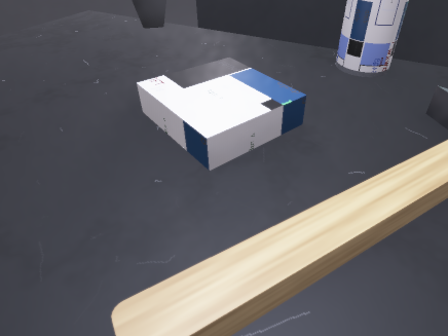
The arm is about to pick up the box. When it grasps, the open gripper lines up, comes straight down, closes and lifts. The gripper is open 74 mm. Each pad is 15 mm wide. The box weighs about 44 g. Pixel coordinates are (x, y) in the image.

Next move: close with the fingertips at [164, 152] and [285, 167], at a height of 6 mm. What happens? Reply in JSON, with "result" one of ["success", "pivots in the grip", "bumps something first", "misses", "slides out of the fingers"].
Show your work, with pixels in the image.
Way in: clear.
The fingers overlap it by 18 mm from their tips.
They meet a corner or a slope.
That's too steep for friction to hold.
Answer: {"result": "slides out of the fingers"}
